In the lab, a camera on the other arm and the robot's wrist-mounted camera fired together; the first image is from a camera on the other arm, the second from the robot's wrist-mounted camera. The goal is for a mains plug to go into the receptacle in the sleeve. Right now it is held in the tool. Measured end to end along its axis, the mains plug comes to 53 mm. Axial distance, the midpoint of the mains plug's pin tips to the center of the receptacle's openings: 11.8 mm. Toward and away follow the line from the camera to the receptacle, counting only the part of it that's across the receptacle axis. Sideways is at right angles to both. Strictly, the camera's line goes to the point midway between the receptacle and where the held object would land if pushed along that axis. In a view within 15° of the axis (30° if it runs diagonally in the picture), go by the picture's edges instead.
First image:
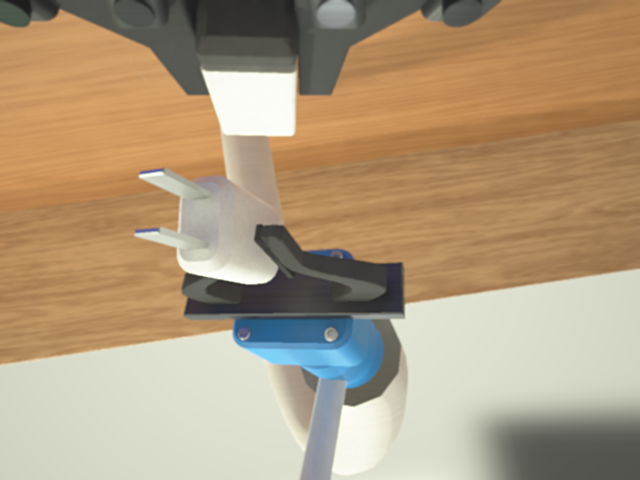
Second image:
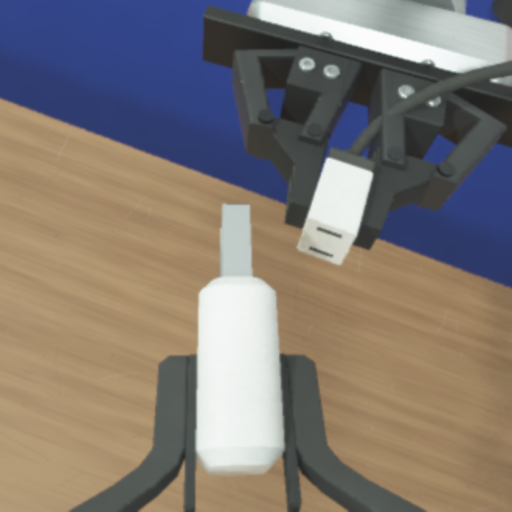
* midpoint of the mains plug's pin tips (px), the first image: (148, 200)
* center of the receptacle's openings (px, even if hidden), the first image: (260, 84)
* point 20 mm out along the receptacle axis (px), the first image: (266, 132)
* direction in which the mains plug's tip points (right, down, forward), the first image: [-0.32, -0.19, -0.93]
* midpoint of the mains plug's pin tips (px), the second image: (234, 216)
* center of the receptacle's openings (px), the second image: (325, 242)
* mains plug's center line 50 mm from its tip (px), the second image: (238, 454)
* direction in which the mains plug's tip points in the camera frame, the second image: [-0.02, -0.81, 0.59]
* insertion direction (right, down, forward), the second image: [0.34, -0.74, 0.58]
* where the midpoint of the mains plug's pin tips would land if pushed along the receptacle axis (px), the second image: (250, 177)
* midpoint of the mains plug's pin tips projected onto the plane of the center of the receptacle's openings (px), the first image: (126, 181)
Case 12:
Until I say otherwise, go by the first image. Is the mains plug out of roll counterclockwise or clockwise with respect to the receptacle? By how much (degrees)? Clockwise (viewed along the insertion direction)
0 degrees
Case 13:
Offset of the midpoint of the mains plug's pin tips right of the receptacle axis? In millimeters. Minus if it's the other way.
-30
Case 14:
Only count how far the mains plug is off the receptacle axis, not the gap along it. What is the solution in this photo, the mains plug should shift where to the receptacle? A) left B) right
B
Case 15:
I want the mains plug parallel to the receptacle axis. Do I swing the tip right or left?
right
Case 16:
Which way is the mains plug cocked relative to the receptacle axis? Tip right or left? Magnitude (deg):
left, 19 degrees
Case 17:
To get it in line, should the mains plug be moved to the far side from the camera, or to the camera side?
To the far side from the camera, 7 mm.
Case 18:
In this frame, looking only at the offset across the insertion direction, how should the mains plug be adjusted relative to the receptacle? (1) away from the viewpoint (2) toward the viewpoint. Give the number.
1
